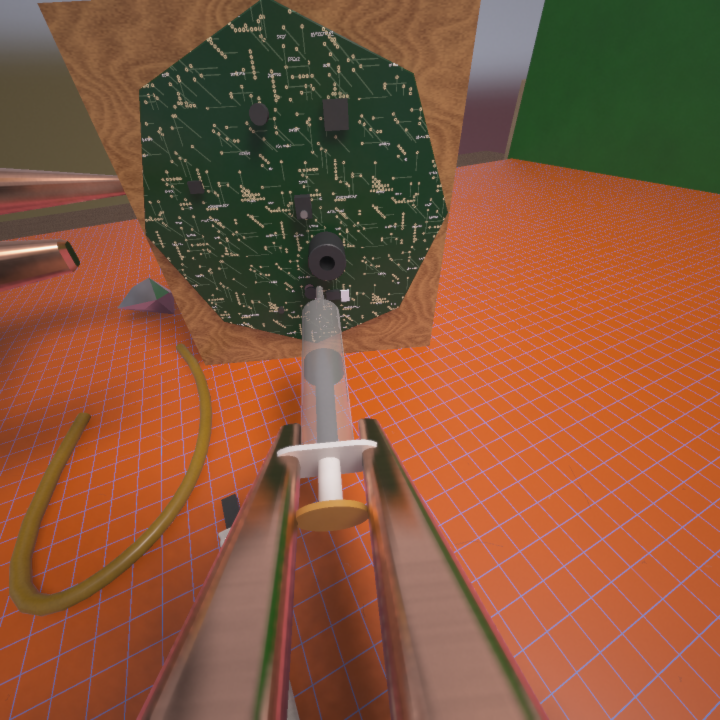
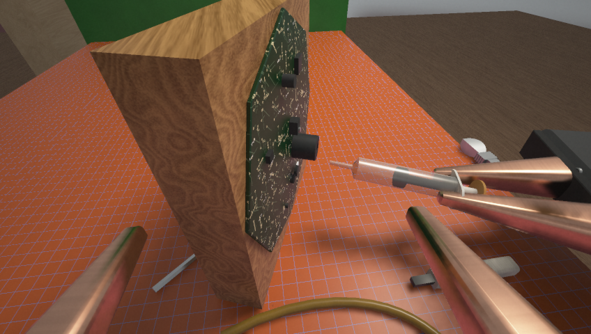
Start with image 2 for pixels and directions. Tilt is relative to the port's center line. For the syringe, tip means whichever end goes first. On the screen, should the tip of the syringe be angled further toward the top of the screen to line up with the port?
No
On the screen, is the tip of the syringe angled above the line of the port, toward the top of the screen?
Yes
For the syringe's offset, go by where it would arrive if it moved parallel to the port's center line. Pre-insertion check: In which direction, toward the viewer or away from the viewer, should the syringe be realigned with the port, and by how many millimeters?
Toward the viewer, 1.1 mm
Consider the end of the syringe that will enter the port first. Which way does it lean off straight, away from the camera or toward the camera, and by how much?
Toward the camera, 5°
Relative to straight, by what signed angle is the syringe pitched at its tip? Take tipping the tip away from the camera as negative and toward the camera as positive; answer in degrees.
+5°
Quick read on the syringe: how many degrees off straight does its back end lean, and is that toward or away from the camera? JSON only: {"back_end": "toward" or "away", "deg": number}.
{"back_end": "away", "deg": 5}
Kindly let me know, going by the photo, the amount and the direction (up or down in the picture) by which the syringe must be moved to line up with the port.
Up, 8.7 mm
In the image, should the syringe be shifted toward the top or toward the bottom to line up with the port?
Toward the top
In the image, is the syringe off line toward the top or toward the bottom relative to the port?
Toward the bottom
